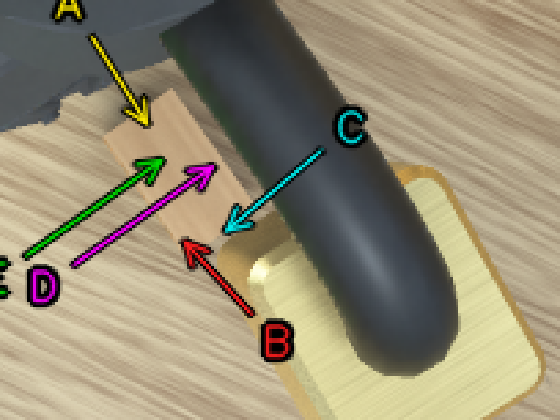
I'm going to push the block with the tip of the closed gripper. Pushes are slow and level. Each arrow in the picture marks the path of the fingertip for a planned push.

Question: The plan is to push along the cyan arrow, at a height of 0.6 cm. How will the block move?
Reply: It slides, and turns clockwise by about 45° (seen from above).
